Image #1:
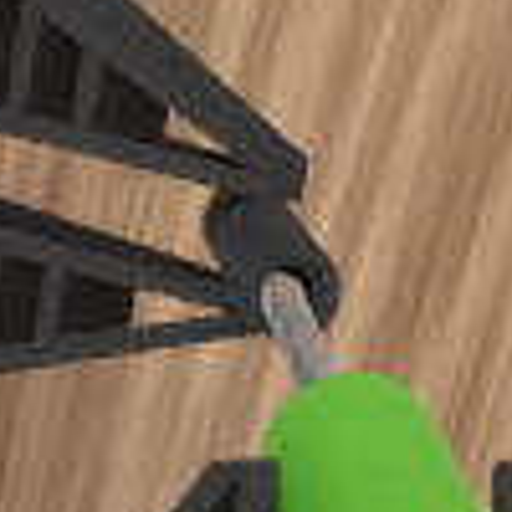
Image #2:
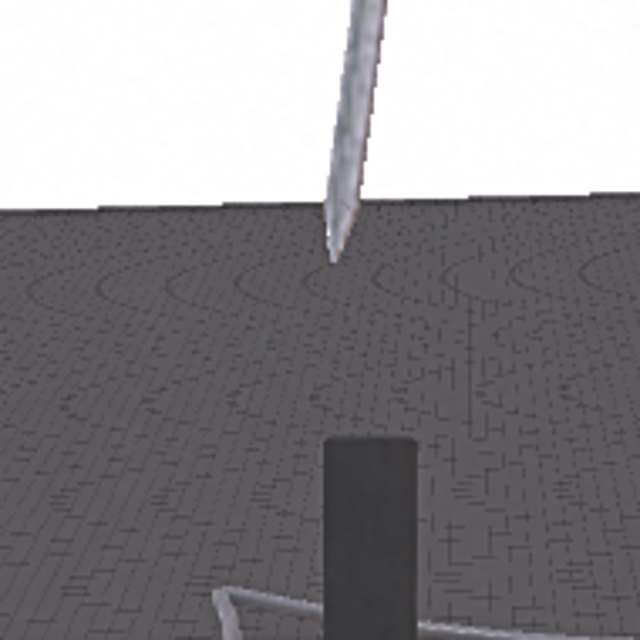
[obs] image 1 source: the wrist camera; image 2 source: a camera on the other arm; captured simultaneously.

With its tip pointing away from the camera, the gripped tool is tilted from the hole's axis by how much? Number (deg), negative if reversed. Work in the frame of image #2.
-3

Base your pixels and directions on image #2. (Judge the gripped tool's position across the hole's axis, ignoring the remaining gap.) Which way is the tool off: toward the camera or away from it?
Toward the camera, 3.3 mm.

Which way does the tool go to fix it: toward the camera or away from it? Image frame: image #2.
Away from the camera, 3.3 mm.

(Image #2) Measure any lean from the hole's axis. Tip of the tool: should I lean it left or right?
Right.

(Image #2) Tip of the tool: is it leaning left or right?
Left.
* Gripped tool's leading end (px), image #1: (272, 275)
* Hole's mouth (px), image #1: (291, 292)
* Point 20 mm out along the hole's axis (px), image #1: (324, 343)
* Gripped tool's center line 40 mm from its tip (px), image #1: (371, 504)
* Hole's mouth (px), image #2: (370, 437)
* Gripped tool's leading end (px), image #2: (333, 262)
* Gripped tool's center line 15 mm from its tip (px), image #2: (361, 61)
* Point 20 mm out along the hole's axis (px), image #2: (370, 175)
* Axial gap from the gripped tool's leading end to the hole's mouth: 13.0 mm
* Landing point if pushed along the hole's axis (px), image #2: (334, 435)
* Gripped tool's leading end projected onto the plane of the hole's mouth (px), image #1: (253, 246)

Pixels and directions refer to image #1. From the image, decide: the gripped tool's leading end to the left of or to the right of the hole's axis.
Left
